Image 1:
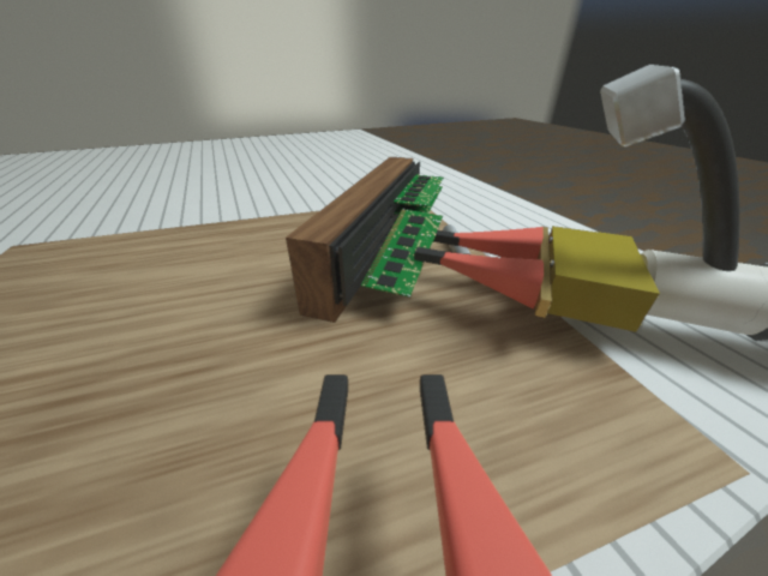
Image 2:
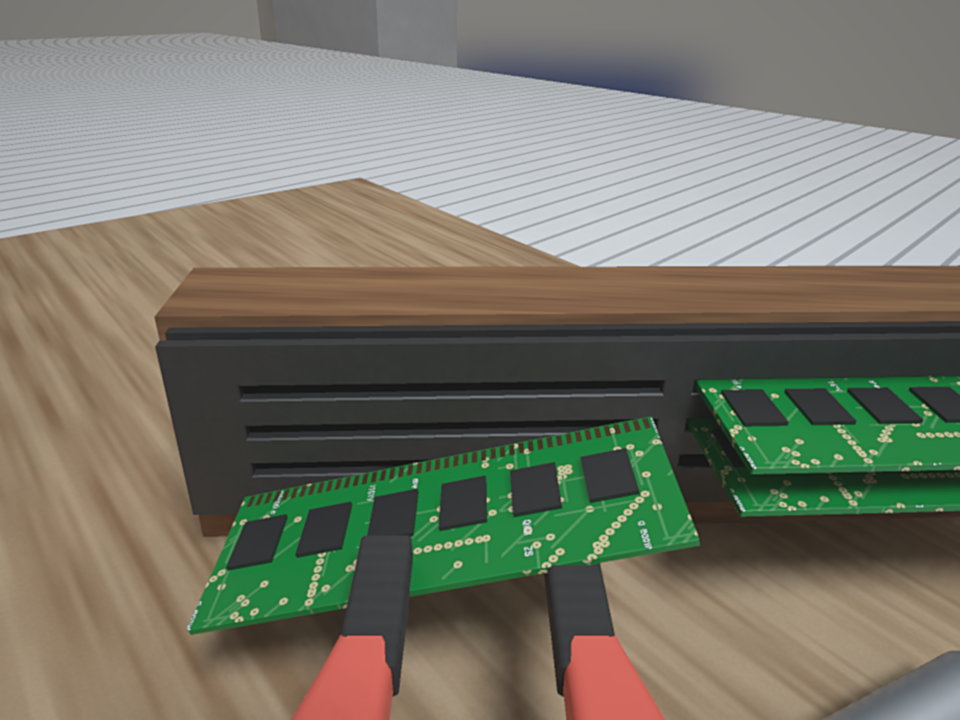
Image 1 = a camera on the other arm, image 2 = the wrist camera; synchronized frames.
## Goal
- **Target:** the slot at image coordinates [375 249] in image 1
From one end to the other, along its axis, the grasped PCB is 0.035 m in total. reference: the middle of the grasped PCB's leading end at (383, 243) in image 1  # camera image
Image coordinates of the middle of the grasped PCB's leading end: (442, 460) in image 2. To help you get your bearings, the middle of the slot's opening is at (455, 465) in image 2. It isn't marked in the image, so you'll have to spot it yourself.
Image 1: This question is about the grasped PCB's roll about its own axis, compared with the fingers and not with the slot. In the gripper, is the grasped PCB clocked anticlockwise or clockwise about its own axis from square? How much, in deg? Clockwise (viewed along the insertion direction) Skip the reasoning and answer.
14° anticlockwise
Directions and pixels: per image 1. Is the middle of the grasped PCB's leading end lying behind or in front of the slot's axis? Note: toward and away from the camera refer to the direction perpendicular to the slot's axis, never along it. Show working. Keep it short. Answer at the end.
Image 1: leading end at (383, 243), slot at (375, 249)
Image 2: leading end at (442, 460), slot at (455, 465)
Let g be the gap along the axis, d the offset away from image 1's camera, and s the offset downward in image 1
s ≈ -5.2 mm
In image 1 it looks 5.6 mm out along the axis: 0.96 g + 0.29 d = 5.6
In image 2 it looks -2.7 mm across the axis (right is positive): 0.85 d - 0.52 s = -2.7
Solving: g = 7.8 mm, d = -6.4 mm
Answer: In front
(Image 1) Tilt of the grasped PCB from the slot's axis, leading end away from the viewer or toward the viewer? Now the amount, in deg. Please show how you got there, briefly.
If it were straight, the grasped PCB would be seen about 74° from end-on
It's seen about 71° from end-on
Its back end leans 74 - 71 = 3° toward the viewer, so its leading end points away from the viewer
Answer: 3° away
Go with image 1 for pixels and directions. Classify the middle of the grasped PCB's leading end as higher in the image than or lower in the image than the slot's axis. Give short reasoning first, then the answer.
Leading end at (383, 243), slot at (375, 249)
Gap along the axis ≈ 7.8 mm
Pushed straight in, it lands at (374, 242)
Its miss has a component of 6.6 px toward the top of the picture
Scale that way ≈ 1.28 px/mm
Offset = 6.6 / 1.28 = 5.2 mm
Answer: Higher
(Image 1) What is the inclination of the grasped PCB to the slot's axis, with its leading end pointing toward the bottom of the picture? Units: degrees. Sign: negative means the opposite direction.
-2
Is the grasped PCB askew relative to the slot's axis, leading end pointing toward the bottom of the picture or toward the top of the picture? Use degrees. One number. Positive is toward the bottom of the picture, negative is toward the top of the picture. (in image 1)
-2
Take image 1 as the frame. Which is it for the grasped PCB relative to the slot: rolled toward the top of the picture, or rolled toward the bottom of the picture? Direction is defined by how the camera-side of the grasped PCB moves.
Down
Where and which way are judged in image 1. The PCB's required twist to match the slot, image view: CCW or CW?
CW
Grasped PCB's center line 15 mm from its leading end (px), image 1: (402, 247)
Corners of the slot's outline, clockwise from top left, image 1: (391, 225), (391, 228), (354, 280), (354, 276)
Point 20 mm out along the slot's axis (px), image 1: (399, 253)
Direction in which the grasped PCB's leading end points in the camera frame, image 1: [-0.93, -0.21, 0.30]
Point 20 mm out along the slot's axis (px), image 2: (458, 526)
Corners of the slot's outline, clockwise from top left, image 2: (253, 464), (649, 456), (647, 467), (255, 476)
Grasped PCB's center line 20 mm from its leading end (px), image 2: (437, 525)
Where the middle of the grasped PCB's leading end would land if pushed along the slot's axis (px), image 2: (441, 439)
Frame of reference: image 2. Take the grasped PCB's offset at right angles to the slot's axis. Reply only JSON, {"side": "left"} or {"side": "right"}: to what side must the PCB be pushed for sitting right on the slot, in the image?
{"side": "right"}
